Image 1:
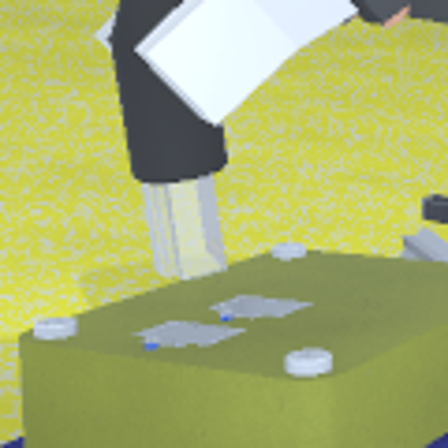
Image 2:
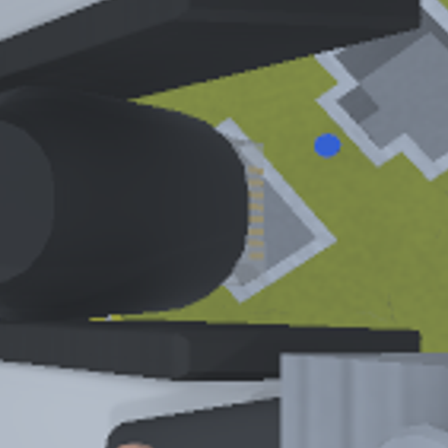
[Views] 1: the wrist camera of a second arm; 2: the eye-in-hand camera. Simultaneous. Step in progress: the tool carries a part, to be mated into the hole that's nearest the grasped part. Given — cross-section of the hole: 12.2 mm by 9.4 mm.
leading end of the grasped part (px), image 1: (195, 267)
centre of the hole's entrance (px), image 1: (189, 332)
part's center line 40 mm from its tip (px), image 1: (154, 5)
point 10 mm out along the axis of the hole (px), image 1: (186, 267)
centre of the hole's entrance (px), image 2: (234, 209)
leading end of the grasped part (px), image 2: (222, 215)
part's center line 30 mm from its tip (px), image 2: (66, 207)
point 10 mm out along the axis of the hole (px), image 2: (209, 200)
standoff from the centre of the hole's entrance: 10.2 mm
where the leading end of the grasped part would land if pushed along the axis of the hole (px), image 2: (247, 224)
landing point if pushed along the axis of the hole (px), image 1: (198, 333)
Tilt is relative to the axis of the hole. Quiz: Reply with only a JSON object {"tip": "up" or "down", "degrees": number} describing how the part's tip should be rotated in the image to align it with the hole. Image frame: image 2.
{"tip": "down", "degrees": 3}
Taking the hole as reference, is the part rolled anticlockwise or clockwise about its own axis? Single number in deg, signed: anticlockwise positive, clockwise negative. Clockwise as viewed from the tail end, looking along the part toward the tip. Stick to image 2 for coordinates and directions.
-36
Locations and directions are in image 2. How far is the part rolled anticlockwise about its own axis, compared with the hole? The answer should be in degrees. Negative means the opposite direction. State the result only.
-36
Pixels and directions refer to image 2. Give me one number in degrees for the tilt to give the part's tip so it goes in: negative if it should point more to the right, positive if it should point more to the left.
+7°
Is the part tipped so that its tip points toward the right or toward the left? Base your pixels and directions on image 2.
Its tip points toward the right.
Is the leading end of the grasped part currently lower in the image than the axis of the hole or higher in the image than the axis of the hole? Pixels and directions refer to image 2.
lower
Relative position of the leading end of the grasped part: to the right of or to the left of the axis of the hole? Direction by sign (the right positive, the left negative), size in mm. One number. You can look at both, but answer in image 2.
1.0
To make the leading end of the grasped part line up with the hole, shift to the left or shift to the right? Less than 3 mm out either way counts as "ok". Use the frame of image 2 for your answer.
ok
